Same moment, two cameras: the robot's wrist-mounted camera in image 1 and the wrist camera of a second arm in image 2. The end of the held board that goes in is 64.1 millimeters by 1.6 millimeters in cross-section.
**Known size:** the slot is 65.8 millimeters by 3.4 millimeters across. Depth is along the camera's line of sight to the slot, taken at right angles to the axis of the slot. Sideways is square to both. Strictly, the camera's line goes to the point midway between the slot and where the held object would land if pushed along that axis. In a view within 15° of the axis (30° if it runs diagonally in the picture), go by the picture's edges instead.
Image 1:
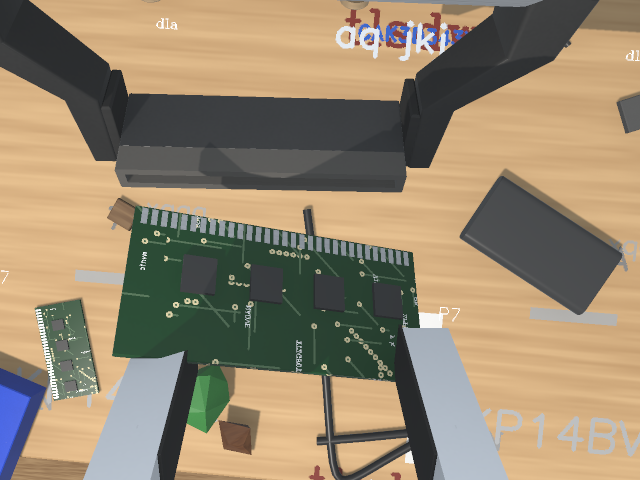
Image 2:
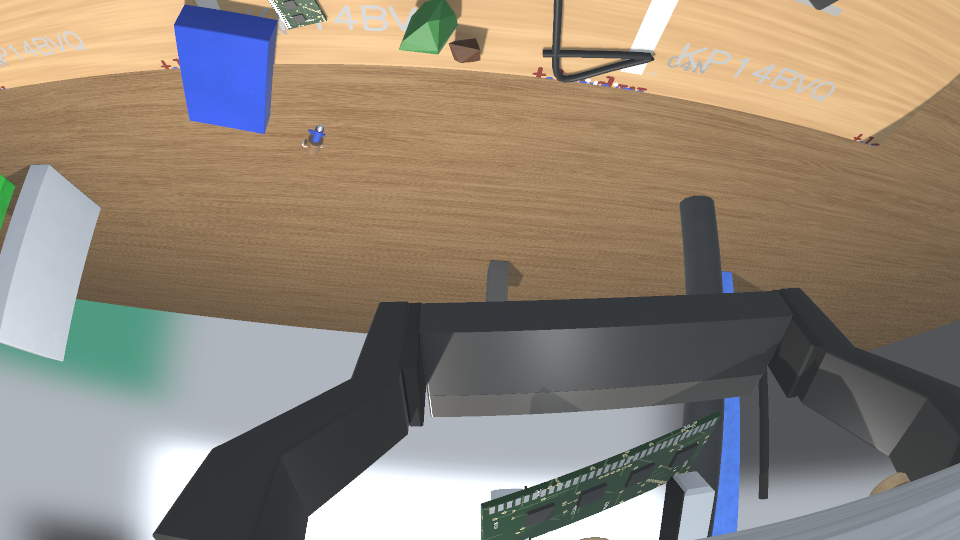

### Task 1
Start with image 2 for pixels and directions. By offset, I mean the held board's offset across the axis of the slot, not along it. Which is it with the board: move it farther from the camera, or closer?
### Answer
Move it farther from the camera, 2.7 mm.
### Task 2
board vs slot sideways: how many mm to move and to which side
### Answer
7.2 mm, left
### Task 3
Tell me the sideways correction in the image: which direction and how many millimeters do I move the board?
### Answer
Left, 7.2 mm
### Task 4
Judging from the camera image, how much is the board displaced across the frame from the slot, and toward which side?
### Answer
7.2 mm toward the right
